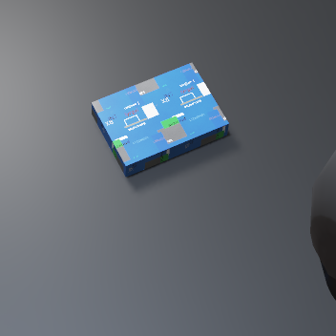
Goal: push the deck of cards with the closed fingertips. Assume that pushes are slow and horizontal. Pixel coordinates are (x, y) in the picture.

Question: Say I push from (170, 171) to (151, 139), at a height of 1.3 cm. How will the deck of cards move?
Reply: It slides, and turns clockwise by about 10° (seen from above).
